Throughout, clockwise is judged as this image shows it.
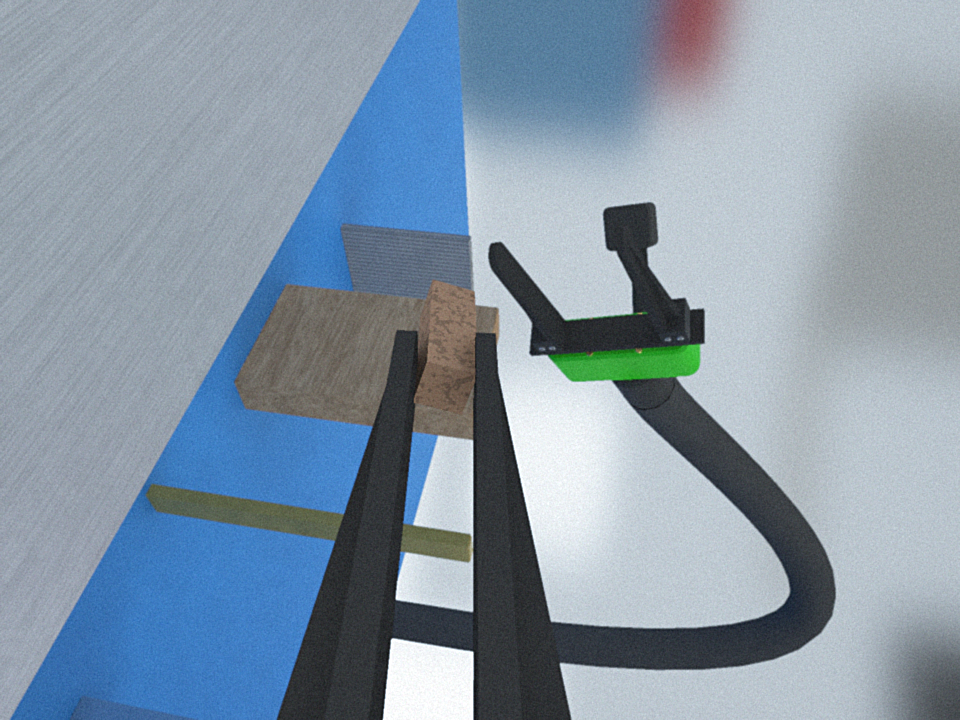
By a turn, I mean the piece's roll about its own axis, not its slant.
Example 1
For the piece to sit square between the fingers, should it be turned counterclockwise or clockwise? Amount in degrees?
16° counterclockwise
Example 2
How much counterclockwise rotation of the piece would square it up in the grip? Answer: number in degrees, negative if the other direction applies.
16
